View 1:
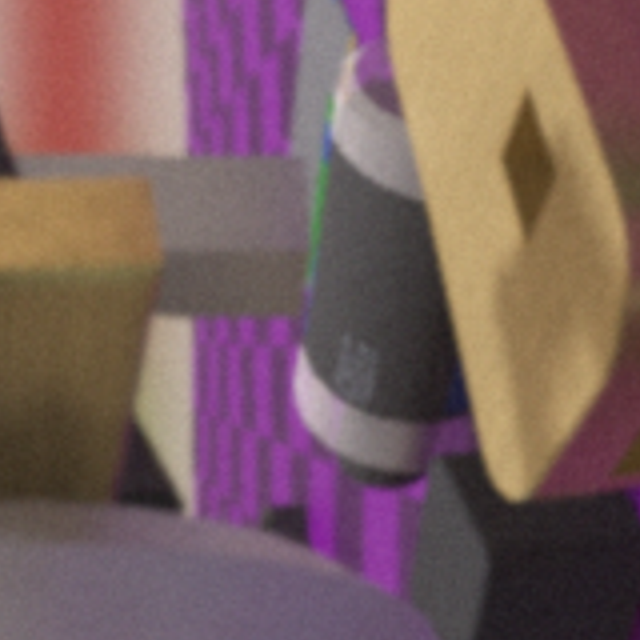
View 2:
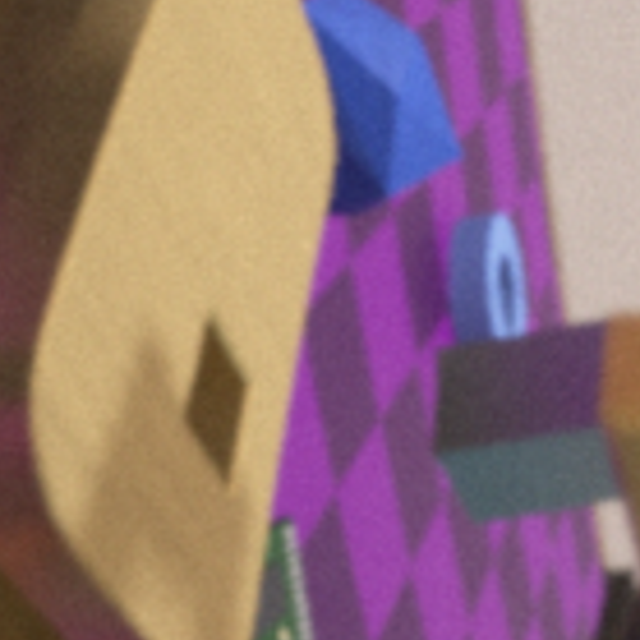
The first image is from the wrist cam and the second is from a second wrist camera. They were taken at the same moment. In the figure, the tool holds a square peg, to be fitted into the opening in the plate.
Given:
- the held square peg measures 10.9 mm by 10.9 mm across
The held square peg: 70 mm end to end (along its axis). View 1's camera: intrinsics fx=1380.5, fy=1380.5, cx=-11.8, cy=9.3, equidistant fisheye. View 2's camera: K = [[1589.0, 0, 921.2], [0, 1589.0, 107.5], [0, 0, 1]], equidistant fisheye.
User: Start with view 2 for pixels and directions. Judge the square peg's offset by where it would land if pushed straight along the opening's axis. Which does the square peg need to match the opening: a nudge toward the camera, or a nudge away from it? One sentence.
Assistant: It needs a nudge away from the camera.

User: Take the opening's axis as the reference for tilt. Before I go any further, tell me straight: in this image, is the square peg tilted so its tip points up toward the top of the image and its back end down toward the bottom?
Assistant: No

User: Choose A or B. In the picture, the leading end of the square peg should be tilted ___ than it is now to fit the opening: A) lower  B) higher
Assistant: B

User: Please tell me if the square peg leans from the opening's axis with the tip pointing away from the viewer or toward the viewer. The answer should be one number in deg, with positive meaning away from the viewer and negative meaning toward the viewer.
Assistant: 0

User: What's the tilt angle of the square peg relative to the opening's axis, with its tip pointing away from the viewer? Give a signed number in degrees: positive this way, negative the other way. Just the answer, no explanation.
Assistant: 0
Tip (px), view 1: (303, 237)
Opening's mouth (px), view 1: (523, 165)
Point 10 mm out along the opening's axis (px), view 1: (429, 169)
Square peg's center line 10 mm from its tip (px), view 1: (197, 237)
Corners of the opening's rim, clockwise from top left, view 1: (524, 80), (554, 174), (521, 249), (495, 158)
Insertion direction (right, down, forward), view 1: [1.00, -0.01, -0.02]
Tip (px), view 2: (454, 437)
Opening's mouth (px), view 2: (221, 401)
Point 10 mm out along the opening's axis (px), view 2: (322, 396)
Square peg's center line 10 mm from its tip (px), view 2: (567, 417)
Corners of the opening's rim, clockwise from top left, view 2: (210, 309), (253, 387), (233, 492), (186, 417)
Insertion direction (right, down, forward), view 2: [-0.99, 0.09, -0.06]
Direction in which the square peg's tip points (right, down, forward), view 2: [-0.98, 0.19, -0.07]
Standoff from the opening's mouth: 0.023 m
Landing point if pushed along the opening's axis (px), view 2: (202, 449)
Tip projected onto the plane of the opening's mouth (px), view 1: (534, 227)
